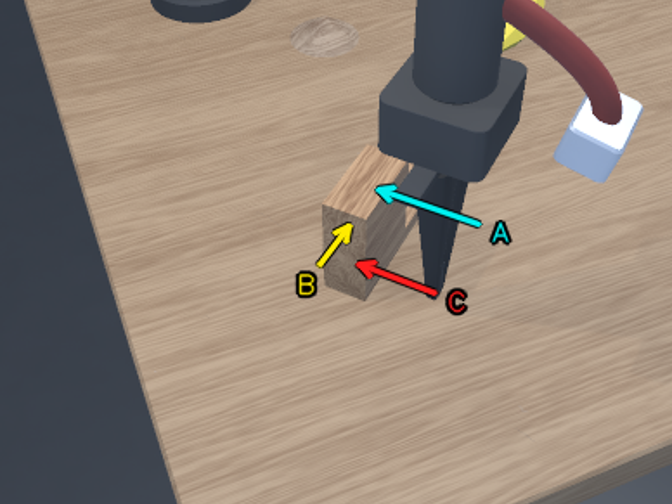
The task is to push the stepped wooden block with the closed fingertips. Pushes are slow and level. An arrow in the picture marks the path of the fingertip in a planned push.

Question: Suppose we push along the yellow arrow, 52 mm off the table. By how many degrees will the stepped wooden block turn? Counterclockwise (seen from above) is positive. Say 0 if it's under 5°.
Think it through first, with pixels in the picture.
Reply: The push goes from (319, 264) to (349, 226).
In the picture, it goes mostly up.
The center of mass is at (375, 216). Projected to the push's height, it's at (375, 190).
The push's line passes through the center of mass.
Pushing up, through the center of mass, slides it with almost no turn.
Answer: 0
